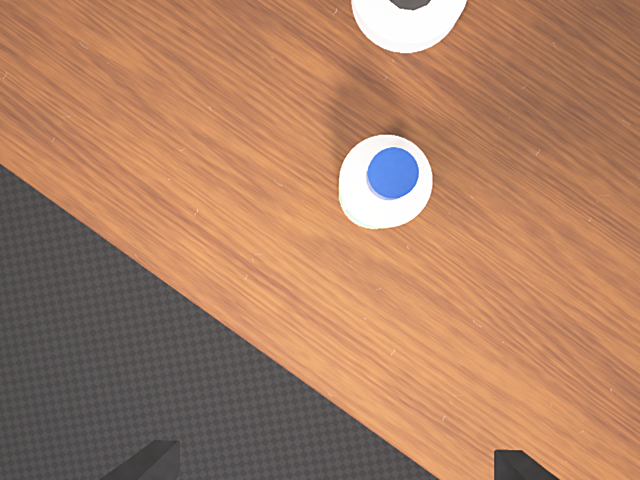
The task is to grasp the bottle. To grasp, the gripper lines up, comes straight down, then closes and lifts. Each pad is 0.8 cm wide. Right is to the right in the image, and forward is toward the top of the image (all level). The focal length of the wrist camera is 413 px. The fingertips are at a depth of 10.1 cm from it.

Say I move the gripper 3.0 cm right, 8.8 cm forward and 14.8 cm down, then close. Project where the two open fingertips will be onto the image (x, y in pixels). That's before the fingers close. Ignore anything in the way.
(320, 179) and (450, 179)

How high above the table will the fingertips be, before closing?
9.5 cm

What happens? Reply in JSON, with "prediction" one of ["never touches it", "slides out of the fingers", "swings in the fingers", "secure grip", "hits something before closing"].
{"prediction": "secure grip"}
